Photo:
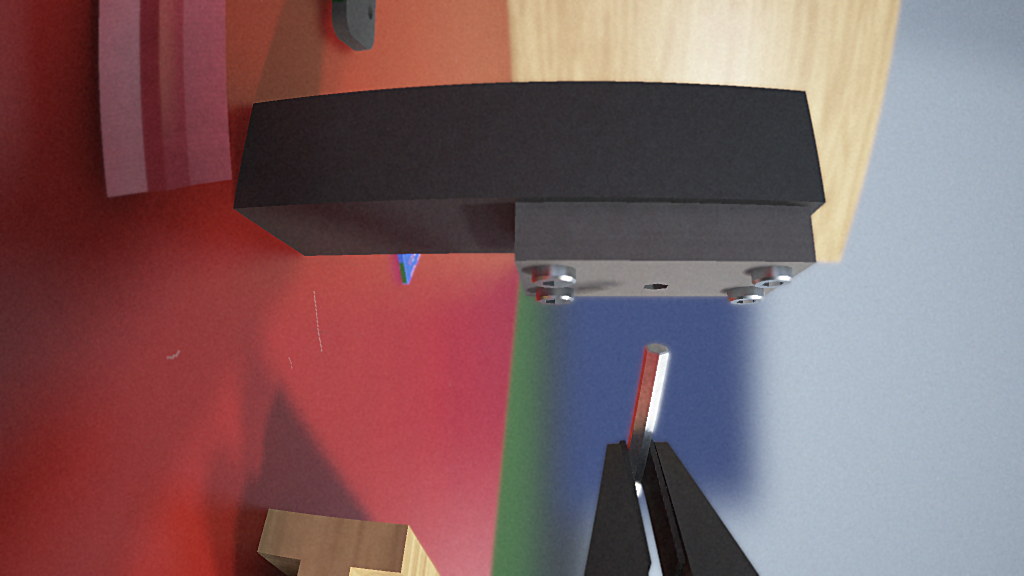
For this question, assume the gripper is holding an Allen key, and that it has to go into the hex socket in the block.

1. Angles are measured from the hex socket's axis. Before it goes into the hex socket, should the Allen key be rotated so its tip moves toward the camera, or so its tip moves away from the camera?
It should be rotated so its tip moves away from the camera.

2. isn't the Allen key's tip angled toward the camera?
yes

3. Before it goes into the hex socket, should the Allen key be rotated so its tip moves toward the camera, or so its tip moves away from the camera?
It should be rotated so its tip moves away from the camera.

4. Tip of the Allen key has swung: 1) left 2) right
2

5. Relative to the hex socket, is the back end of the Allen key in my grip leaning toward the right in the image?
No
